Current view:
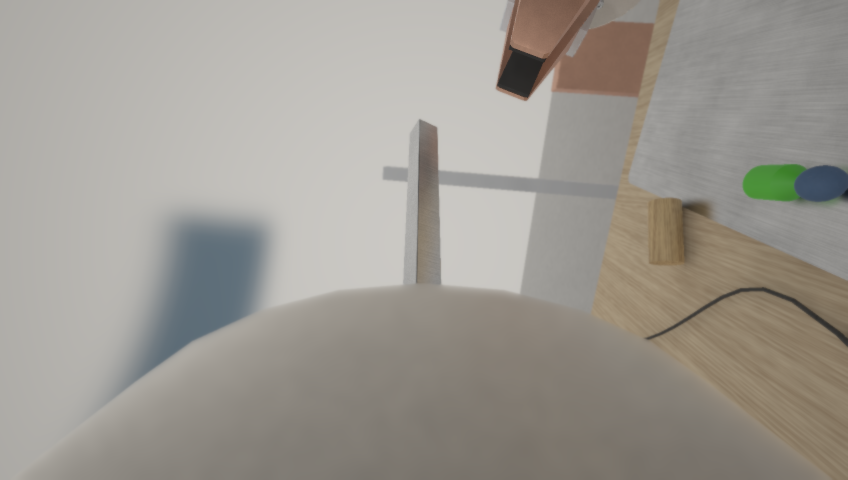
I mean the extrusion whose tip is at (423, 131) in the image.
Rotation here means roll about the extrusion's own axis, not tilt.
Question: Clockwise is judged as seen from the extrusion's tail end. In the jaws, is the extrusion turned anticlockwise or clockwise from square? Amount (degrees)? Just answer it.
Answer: clockwise, 29°
